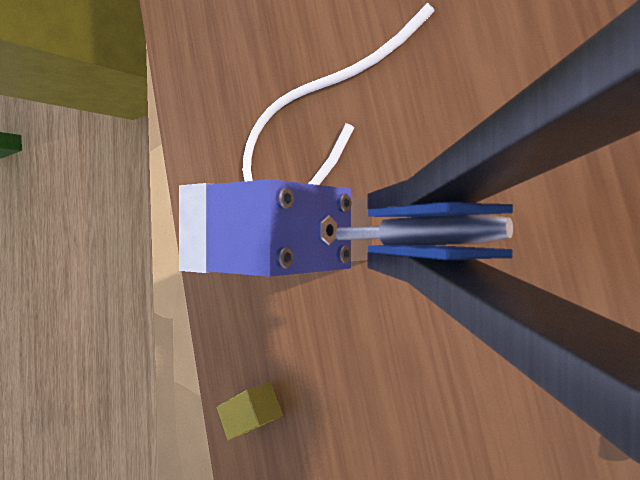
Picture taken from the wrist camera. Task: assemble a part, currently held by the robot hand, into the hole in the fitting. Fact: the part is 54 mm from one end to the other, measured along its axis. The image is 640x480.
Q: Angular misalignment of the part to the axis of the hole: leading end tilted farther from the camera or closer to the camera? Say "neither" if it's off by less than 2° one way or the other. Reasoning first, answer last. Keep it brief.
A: Leading end at (337, 233)
50 mm back along its center line: (493, 228)
If it were straight, that would be at (494, 235)
The difference has a component of 0.7 px closer to the camera
At about 1.38 px/mm, that's 0.7 / 1.38 = 0.5 mm
Its tail end leans asin(0.5 / 50) = 1° that way, so its leading end points farther from the camera
Answer: neither

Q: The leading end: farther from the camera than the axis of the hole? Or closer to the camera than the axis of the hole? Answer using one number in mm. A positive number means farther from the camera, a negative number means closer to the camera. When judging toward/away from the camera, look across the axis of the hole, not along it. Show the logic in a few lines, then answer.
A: Leading end at (337, 233), hole at (329, 230)
Gap along the axis ≈ 8.3 mm
Pushed straight in, it lands at (317, 233)
Its miss has a component of 12.0 px closer to the camera
Scale that way ≈ 1.85 px/mm
Offset = 12.0 / 1.85 = 6.5 mm
Answer: -6.5

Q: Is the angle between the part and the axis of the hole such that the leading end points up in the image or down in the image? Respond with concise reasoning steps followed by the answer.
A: Leading end at (337, 233)
50 mm back along its center line: (493, 228)
If it were straight, that would be at (494, 235)
The difference has a component of 6.6 px up in the image
At about 3.9 px/mm, that's 6.6 / 3.9 = 1.7 mm
Its tail end leans asin(1.7 / 50) = 2° that way, so its leading end points down in the image
Answer: down
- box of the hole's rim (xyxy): [326, 224, 333, 236]
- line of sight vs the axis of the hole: 52°
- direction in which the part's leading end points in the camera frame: [-0.77, 0.03, 0.64]
